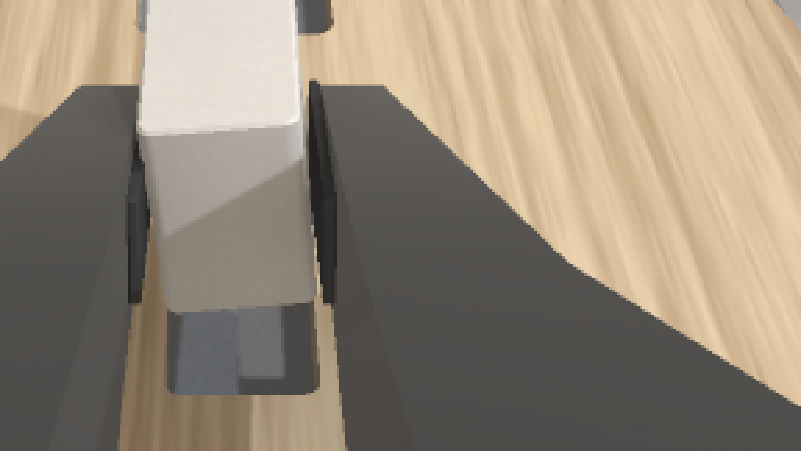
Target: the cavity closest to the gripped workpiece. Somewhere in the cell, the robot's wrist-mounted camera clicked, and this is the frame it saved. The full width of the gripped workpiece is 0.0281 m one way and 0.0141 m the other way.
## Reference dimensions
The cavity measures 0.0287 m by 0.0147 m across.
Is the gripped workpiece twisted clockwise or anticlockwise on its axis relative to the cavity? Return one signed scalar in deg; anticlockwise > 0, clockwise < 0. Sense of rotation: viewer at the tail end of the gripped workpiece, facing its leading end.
-1
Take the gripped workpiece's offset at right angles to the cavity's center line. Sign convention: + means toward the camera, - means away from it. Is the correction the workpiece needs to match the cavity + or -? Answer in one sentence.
The correction is +.
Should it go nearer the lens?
Yes
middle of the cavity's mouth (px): (240,291)
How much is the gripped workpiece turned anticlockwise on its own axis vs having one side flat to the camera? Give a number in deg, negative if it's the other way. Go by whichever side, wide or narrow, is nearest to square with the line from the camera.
-4
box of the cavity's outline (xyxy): [164, 200, 321, 396]
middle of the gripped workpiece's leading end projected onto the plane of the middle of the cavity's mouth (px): (240,282)
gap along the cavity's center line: 9.2 mm
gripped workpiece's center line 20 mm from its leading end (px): (219,44)
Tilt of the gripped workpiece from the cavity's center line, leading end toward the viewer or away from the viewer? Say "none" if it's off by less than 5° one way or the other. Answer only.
none
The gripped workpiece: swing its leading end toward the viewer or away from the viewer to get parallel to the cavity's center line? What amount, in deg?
0°
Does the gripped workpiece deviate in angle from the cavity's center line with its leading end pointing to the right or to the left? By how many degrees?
right, 6°
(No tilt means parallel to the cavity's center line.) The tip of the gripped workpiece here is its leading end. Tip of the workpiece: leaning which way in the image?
Right
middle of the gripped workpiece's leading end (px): (240,211)
